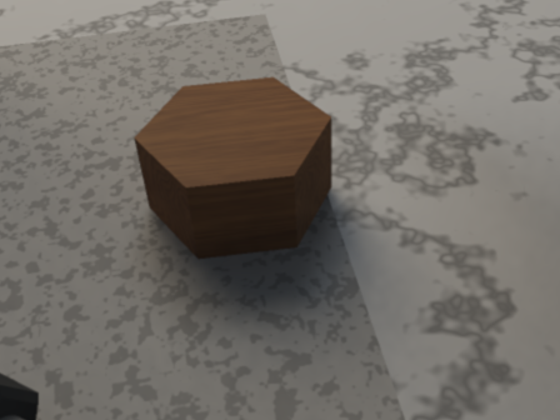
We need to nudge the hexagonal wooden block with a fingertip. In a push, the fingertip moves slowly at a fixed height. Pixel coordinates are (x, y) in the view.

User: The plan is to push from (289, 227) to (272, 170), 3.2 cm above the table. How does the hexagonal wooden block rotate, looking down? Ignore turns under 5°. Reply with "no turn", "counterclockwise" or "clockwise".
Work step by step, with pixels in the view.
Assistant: In the view, it goes mostly up.
The center of mass is at (237, 163). Projected to the push's height, it's at (235, 145).
The push's line passes right of the center of mass.
Pushing up, right of the center of mass, turns it counterclockwise.
Answer: counterclockwise
